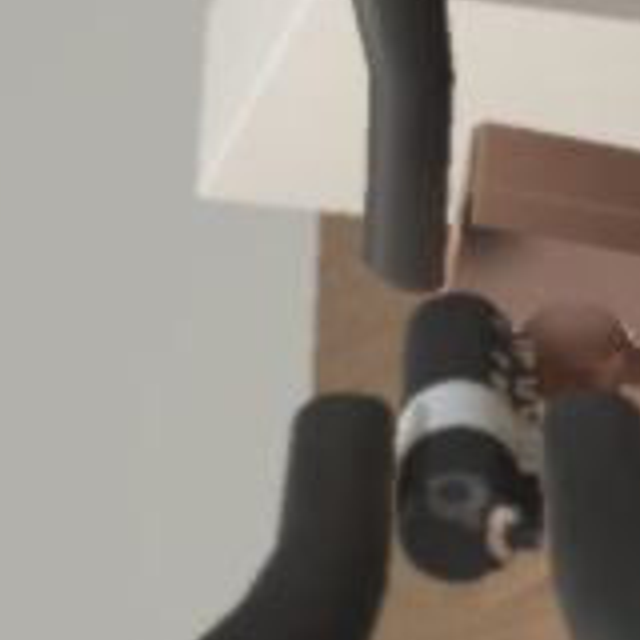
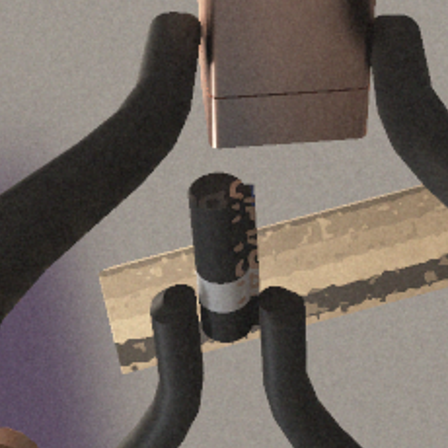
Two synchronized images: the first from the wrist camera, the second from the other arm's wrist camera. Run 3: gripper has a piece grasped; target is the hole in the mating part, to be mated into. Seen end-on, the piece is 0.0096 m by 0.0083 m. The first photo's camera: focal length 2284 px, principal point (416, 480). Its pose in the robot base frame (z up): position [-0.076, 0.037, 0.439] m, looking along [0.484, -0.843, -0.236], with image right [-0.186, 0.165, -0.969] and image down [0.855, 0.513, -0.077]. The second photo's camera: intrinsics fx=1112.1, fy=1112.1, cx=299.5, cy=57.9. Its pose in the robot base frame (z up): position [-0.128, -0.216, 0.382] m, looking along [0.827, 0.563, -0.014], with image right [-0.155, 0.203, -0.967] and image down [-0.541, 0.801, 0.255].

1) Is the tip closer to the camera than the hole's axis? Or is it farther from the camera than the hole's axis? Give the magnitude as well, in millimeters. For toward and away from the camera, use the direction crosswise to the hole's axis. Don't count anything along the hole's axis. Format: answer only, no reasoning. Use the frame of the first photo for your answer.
6.3 mm closer
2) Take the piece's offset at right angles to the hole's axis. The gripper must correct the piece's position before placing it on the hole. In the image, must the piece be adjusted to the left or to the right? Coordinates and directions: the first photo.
To the right
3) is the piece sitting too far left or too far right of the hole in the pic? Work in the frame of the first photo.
too far left
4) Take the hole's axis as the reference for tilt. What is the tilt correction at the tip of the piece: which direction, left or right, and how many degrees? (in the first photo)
Right, 3°
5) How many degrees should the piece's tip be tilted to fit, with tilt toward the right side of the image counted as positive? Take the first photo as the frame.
3°
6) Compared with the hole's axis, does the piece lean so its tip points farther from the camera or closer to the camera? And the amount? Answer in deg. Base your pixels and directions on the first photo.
1° closer
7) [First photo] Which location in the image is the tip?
(458, 339)
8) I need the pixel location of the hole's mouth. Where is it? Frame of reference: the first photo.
(574, 356)
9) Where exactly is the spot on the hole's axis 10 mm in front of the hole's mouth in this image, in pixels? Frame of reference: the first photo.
(574, 413)
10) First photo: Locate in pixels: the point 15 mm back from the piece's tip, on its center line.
(458, 435)
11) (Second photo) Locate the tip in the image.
(216, 189)
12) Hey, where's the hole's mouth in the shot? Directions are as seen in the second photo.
(280, 103)
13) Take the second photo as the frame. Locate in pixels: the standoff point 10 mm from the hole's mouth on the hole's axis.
(279, 158)
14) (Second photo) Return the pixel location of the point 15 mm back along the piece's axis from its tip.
(222, 264)
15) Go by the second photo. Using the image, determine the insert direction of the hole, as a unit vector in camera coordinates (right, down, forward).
[0.02, -0.84, -0.54]
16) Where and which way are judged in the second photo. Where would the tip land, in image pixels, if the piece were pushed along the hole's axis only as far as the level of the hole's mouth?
(214, 127)
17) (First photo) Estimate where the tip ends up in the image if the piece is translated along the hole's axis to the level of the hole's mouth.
(464, 279)
